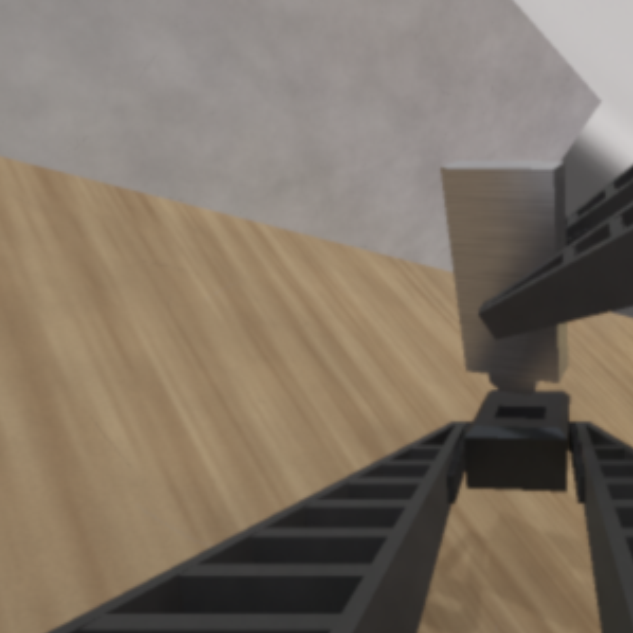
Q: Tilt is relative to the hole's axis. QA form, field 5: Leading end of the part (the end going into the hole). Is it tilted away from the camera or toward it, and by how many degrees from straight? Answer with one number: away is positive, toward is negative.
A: 14°
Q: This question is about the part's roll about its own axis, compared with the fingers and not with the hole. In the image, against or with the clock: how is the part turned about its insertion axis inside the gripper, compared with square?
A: with the clock
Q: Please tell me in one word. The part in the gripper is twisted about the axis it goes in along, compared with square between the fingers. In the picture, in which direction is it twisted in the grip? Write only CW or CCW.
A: CW
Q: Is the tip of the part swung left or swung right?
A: It's swung right.
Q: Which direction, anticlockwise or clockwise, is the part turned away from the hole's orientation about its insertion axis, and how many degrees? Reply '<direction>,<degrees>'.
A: clockwise,13
